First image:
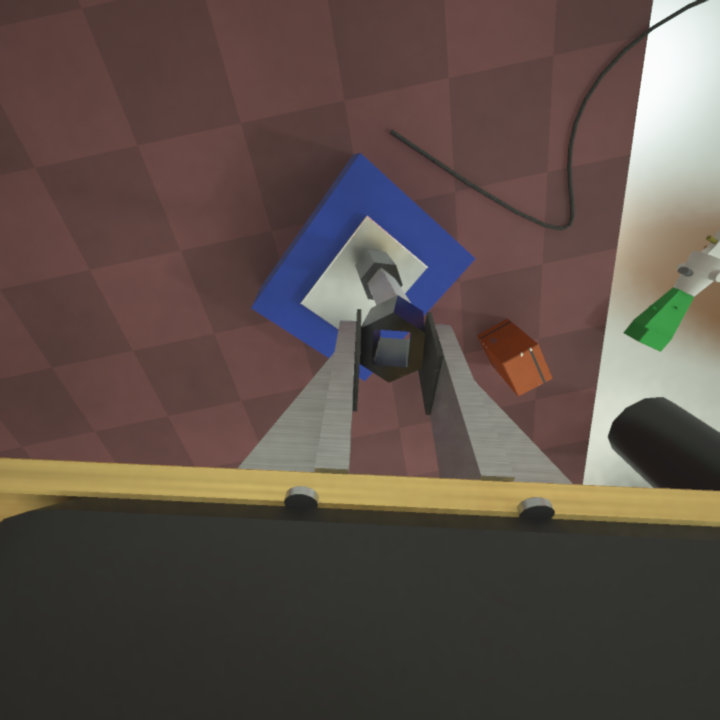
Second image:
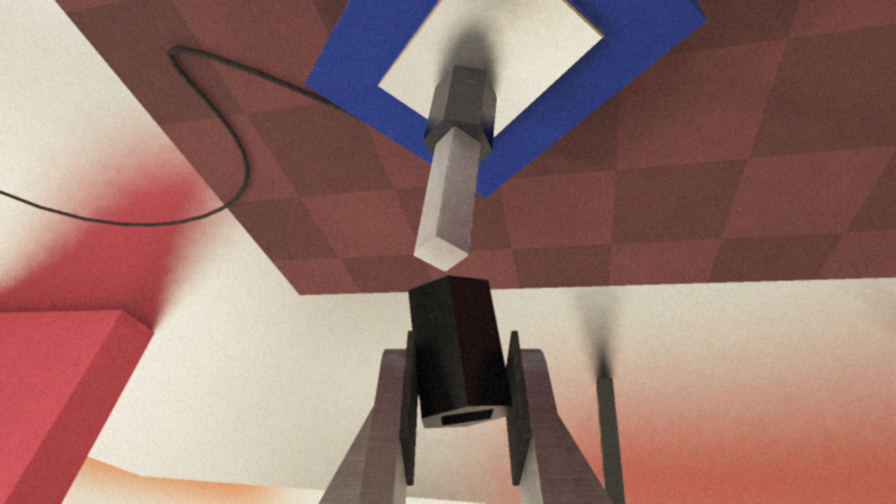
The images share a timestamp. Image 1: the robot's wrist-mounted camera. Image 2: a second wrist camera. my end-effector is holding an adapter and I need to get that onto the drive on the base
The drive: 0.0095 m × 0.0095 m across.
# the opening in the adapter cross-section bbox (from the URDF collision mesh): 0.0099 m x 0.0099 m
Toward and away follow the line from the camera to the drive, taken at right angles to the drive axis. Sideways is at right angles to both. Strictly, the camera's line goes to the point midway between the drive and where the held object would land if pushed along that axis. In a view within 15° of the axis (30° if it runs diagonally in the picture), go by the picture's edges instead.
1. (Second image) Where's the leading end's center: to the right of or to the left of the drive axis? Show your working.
Leading end at (448, 294), drive at (440, 254)
Gap along the axis ≈ 10.3 mm
Pushed straight on, it lands at (453, 256)
Its miss has a component of 13.0 px right
Scale that way ≈ 4.32 px/mm
Offset = 13.0 / 4.32 = 3.0 mm
=> right
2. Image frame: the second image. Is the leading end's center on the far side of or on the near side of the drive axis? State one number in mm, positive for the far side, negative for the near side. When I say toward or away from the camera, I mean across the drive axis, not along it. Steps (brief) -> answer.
The second image: leading end at (448, 294), drive at (440, 254)
The first image: leading end at (395, 324), drive at (398, 314)
Let g be the gap along the axis, d the offset away from the second image's camera, and s the offset to the right in the second image
s ≈ 3.0 mm
In the second image it looks 8.3 mm out along the axis: 0.8 g + 0.6 d - 0.01 s = 8.3
In the first image it looks 2.5 mm out along the axis: 0.41 g - 0.74 d - 0.54 s = 2.5
Solving: g = 10.3 mm, d = 0.1 mm
=> 0.1
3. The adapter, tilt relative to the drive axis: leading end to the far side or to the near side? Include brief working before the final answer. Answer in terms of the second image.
If it were straight, the adapter would be seen about 58° from end-on
It's seen about 65° from end-on
Its back end leans 65 - 58 = 7° to the far side, so its leading end points to the near side
=> near side
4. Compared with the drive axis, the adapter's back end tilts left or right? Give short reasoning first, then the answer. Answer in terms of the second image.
Leading end at (448, 294)
20 mm back along its center line: (462, 385)
If it were straight, that would be at (436, 381)
The difference has a component of 26.3 px right
At about 5.12 px/mm, that's 26.3 / 5.12 = 5.1 mm
Its back end leans asin(5.1 / 20) = 15° that way, so its leading end points left
=> right
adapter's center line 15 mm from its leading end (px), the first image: (393, 336)
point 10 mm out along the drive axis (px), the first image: (404, 325)
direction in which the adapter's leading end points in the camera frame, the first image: [0.15, -0.32, 0.93]
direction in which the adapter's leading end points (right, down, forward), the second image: [-0.13, -0.86, 0.49]
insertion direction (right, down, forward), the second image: [0.11, -0.79, 0.61]
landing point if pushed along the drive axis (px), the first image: (390, 312)
